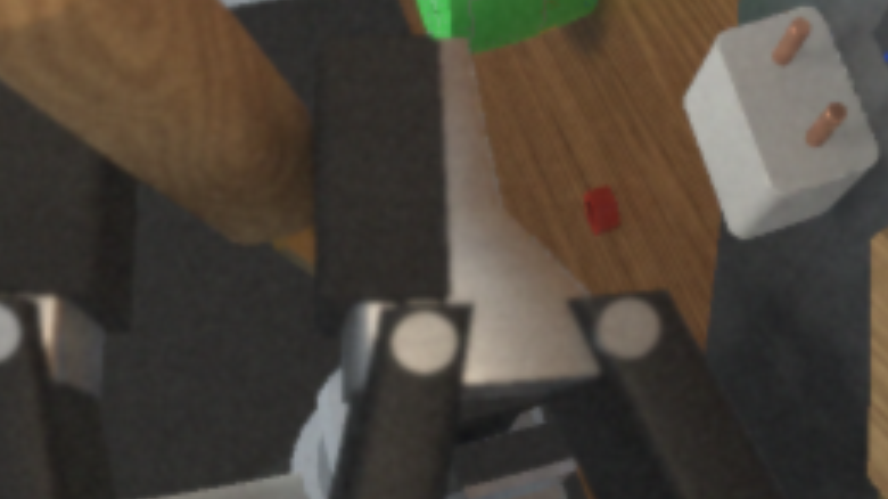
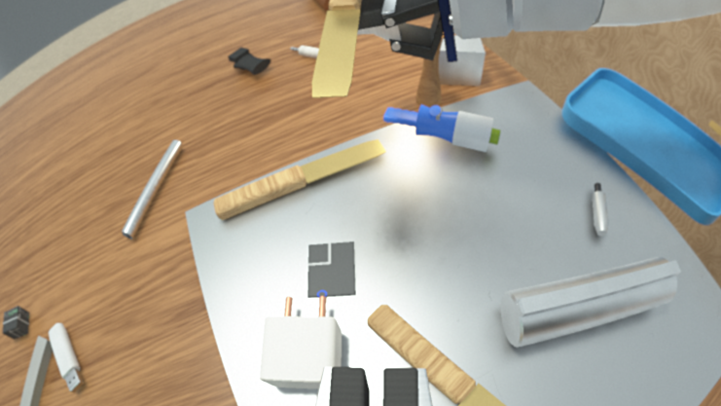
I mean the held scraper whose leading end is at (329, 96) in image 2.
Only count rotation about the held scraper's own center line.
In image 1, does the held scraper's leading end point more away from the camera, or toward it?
away
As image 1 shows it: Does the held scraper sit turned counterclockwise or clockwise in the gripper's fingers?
counterclockwise
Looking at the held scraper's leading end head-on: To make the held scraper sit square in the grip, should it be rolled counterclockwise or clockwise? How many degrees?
counterclockwise, 11°
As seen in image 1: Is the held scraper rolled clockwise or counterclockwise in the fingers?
counterclockwise
